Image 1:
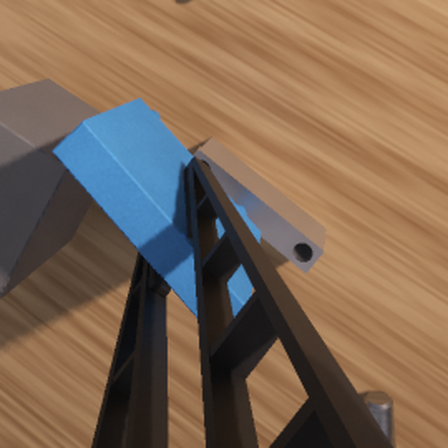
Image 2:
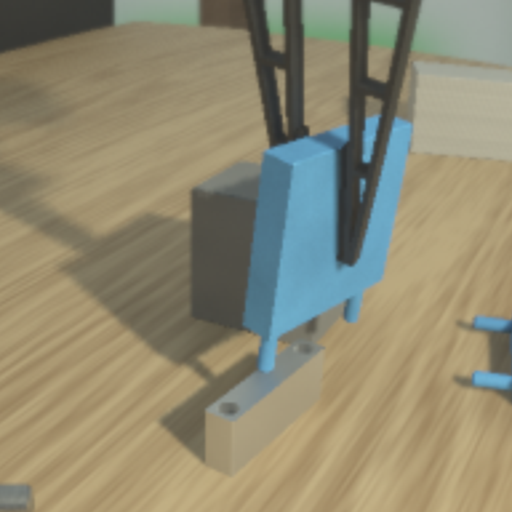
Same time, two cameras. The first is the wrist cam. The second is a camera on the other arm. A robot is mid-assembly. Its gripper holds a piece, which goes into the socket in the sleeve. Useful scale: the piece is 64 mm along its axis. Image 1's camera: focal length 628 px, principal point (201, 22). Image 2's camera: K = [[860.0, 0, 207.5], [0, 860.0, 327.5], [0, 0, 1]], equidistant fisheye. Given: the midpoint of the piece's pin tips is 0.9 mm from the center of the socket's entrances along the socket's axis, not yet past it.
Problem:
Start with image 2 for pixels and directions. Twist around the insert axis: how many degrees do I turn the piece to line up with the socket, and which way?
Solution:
9.8°, counterclockwise

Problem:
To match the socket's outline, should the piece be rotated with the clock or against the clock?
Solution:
against

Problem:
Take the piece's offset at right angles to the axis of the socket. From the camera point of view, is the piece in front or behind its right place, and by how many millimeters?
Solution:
Behind, 18 mm

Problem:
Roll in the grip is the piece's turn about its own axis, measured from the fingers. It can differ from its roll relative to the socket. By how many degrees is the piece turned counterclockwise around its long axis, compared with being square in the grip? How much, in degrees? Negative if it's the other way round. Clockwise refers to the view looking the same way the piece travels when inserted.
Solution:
-9.8

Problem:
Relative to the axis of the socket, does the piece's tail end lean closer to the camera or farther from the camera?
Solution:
Closer

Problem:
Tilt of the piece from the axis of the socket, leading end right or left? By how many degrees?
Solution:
4.4° left
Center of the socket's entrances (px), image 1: (251, 210)
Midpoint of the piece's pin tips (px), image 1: (195, 164)
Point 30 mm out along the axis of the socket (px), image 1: (230, 249)
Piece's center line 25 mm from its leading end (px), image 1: (180, 183)
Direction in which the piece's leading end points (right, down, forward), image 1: [0.14, 0.02, 0.99]
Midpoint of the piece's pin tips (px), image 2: (309, 342)
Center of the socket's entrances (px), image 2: (269, 376)
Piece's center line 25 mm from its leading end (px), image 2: (322, 268)
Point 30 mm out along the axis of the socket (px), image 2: (274, 275)
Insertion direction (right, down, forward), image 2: [-0.01, 0.88, 0.48]
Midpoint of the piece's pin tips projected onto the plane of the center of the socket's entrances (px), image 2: (309, 345)
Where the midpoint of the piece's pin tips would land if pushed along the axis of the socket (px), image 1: (196, 163)
